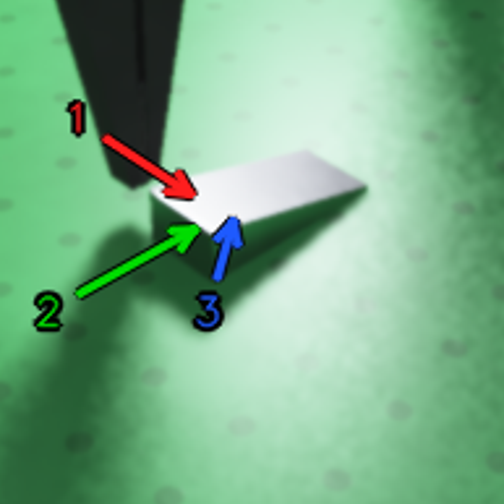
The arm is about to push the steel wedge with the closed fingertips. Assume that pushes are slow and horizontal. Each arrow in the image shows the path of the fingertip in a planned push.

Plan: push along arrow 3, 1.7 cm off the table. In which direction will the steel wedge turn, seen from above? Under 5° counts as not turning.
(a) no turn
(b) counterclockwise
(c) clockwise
c
